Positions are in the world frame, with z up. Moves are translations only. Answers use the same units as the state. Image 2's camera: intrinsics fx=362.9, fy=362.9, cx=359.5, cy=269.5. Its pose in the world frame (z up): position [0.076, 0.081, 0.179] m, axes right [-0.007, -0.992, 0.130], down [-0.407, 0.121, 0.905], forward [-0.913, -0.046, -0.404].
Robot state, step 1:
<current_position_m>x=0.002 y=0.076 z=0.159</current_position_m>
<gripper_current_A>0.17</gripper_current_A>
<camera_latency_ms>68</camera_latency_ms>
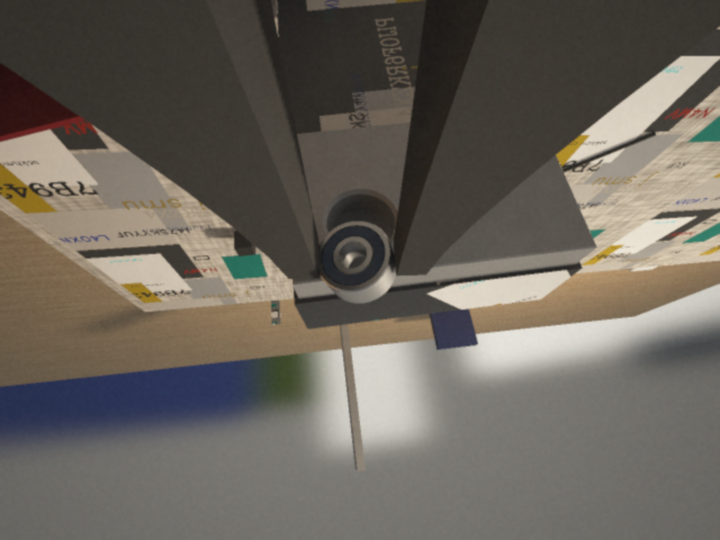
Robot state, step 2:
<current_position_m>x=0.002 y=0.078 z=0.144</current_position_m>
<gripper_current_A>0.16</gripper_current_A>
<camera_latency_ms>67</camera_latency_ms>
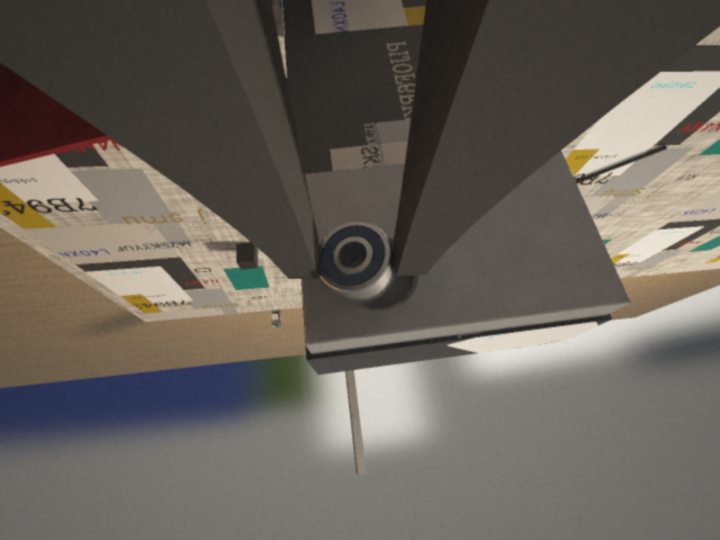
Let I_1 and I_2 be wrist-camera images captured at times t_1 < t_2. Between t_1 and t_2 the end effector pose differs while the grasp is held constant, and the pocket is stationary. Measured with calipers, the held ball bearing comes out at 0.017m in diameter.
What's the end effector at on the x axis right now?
0.002

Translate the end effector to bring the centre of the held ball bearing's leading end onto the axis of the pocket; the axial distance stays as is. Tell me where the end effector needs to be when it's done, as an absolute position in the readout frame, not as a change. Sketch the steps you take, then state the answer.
Now at x=0.002 y=0.078 z=0.144
Move by x=0.000 y=-0.004 z=0.000
x: 0.002 + 0.000 = 0.002
y: 0.078 - 0.004 = 0.074
z: 0.144 + 0.000 = 0.144
=> x=0.002 y=0.074 z=0.144

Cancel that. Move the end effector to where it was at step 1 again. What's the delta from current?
x=0.000 y=-0.002 z=0.015
